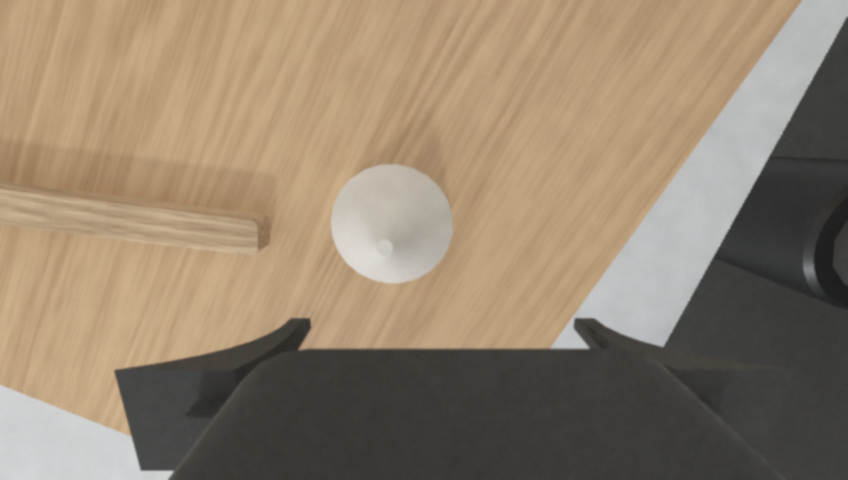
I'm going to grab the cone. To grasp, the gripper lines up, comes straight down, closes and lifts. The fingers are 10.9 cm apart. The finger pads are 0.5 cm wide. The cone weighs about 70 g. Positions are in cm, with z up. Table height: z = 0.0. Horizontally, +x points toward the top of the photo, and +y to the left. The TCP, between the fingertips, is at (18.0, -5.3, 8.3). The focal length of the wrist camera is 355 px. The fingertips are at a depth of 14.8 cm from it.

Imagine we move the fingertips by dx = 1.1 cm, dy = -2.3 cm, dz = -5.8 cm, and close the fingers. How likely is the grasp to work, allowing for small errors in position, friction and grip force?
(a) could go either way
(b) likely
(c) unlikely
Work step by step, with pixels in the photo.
Open fingertips: (380, 254) and (573, 254)
Their height above the table: 2.5 cm
Way in: a finger hits the cone at (377, 258).
Answer: c
